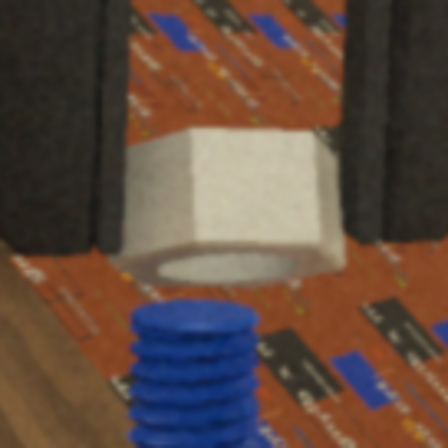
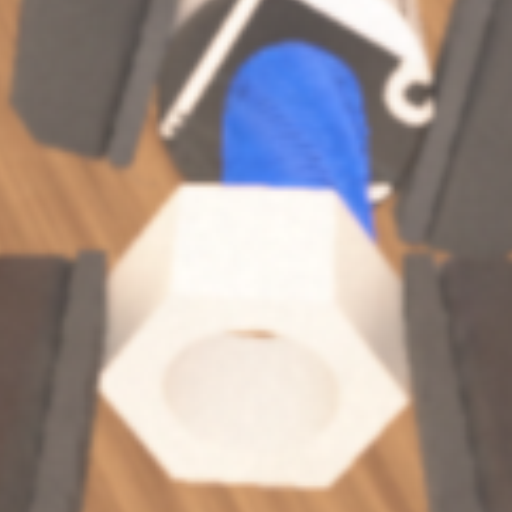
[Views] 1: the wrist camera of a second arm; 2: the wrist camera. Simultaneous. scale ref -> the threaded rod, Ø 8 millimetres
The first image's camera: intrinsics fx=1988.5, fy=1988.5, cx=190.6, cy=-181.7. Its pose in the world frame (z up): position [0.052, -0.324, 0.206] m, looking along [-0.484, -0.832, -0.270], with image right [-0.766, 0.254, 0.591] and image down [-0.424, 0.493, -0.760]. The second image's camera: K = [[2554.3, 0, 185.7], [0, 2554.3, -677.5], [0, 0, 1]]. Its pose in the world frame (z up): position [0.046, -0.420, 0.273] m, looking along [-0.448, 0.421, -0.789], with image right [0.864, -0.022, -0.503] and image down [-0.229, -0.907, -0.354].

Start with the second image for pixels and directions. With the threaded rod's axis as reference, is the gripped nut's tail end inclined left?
Yes

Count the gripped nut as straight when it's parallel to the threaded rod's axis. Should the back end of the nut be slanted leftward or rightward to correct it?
It should be slanted rightward.

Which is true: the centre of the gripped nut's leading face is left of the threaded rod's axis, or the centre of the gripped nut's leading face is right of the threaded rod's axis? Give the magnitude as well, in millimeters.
Left, 2.1 mm

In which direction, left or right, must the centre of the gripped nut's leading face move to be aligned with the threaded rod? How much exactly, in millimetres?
Right, 2.1 mm

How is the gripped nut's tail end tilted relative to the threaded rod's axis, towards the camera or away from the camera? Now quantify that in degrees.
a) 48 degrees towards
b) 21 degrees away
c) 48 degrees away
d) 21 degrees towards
b
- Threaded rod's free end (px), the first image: (194, 311)
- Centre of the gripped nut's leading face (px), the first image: (228, 268)
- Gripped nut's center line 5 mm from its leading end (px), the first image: (225, 185)
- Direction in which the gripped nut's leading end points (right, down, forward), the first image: [0.04, 0.92, -0.40]
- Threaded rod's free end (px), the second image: (298, 254)
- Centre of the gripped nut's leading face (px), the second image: (258, 277)
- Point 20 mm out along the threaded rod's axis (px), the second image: (307, 478)
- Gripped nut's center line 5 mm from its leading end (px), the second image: (252, 360)
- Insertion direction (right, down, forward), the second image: [0.03, -0.12, 0.99]
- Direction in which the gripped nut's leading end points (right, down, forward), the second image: [0.07, -0.47, 0.88]
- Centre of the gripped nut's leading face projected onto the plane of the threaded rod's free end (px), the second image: (257, 253)
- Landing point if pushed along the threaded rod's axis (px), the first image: (228, 310)
